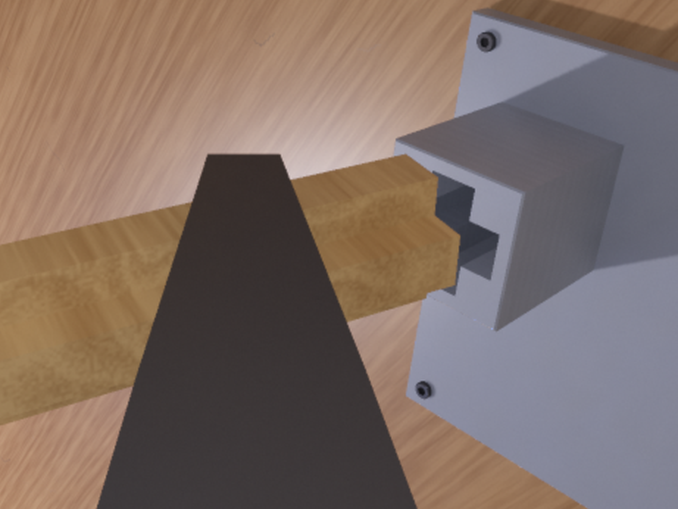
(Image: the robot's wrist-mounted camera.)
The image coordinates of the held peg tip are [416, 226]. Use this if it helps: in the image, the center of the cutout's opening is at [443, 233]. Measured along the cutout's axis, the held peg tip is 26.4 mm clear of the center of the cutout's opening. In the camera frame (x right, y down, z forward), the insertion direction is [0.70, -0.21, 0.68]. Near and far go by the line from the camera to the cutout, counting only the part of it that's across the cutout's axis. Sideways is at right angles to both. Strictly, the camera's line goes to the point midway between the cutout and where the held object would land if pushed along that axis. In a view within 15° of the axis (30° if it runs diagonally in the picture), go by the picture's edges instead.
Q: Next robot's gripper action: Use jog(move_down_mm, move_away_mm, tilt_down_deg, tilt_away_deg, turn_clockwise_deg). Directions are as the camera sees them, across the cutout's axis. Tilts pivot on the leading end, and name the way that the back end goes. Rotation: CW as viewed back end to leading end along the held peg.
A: jog(3.1, 17.5, 9, -18, 0)

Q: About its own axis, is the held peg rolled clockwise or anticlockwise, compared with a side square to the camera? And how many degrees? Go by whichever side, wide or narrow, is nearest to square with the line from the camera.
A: 36 deg clockwise
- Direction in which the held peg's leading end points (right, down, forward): [0.90, -0.18, 0.40]
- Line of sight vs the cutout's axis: 40 deg
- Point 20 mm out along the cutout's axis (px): [377, 265]
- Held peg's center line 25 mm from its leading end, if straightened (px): [310, 274]
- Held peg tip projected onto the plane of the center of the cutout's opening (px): [505, 186]
